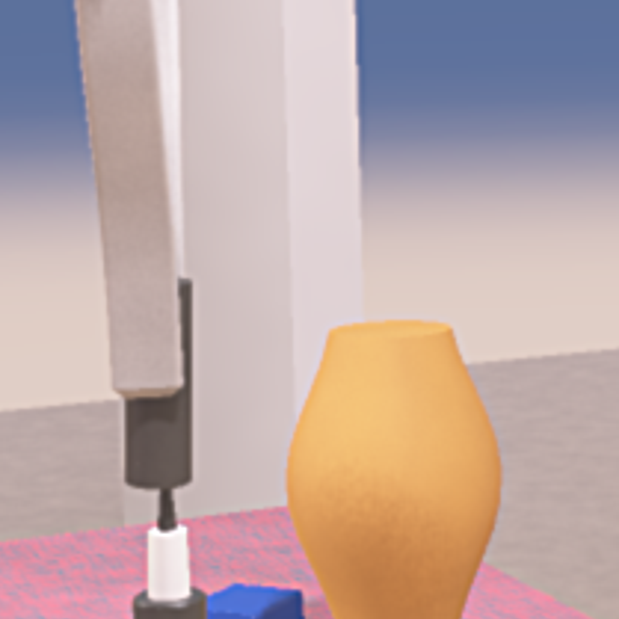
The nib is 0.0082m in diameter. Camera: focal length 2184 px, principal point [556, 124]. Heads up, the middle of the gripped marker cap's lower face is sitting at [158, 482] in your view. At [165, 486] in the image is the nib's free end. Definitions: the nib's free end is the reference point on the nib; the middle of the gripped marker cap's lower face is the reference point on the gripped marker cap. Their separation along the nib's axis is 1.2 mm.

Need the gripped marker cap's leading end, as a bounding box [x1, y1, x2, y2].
[124, 474, 191, 490]
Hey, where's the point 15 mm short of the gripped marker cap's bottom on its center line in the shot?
[158, 407]
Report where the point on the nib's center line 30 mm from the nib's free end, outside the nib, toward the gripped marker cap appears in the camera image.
[160, 336]
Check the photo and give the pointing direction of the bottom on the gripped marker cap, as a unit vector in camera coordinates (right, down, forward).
[-0.02, 1.00, 0.08]
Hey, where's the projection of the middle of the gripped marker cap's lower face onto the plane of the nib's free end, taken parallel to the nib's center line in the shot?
[158, 488]
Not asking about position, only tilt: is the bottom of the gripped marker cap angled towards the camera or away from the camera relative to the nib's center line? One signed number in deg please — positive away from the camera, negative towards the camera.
2
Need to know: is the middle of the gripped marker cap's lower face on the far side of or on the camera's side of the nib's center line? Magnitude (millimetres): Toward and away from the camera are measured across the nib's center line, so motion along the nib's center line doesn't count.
Hard to tell from this view: somewhere between 6 mm to the camera's side and 6 mm to the far side. A closer look or another angle would help.
